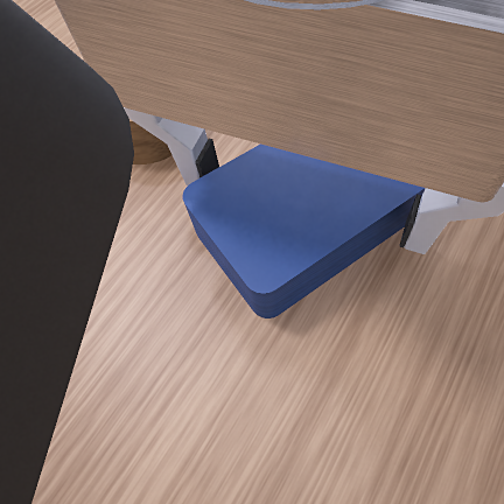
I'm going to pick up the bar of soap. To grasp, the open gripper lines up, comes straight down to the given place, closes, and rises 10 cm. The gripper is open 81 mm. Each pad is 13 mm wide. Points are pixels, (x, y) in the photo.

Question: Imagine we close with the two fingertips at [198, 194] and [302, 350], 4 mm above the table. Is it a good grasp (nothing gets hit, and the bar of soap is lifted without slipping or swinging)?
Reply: Yes.
